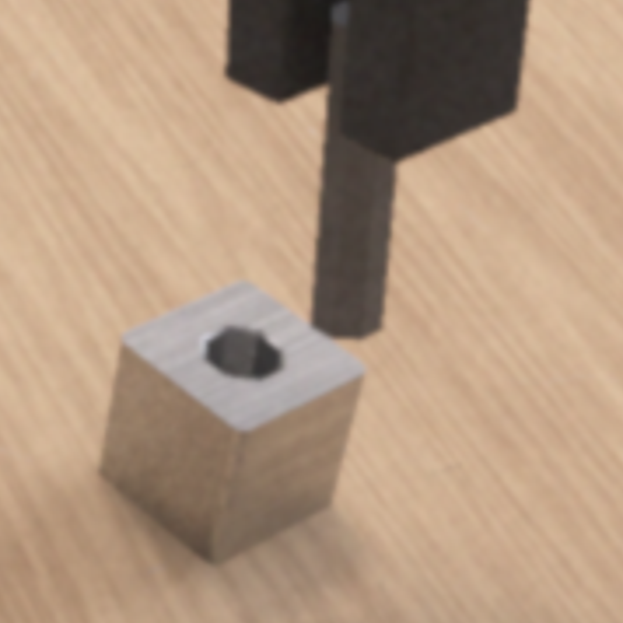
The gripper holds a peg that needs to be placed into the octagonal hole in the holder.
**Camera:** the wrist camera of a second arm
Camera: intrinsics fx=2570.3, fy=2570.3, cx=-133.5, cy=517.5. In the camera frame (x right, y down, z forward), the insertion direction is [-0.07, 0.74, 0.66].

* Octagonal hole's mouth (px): [243, 352]
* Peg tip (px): [346, 321]
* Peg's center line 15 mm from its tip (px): [356, 203]
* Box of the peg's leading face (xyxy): [310, 302, 382, 340]
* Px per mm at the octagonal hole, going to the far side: 5.1
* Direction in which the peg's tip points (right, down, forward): [0.04, 0.81, 0.58]
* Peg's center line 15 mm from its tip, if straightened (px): [373, 211]
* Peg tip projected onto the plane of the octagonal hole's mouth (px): [325, 406]
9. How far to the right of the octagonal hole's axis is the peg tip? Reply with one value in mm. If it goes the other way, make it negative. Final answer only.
10.6
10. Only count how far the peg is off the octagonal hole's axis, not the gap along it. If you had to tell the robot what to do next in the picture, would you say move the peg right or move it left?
I'd say move it left.
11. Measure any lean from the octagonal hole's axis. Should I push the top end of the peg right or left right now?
Right
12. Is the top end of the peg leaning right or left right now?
Left
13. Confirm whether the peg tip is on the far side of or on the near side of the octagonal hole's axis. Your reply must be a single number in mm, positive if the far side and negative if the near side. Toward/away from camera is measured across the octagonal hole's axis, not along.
-6.9
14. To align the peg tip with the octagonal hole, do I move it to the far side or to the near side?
Far side
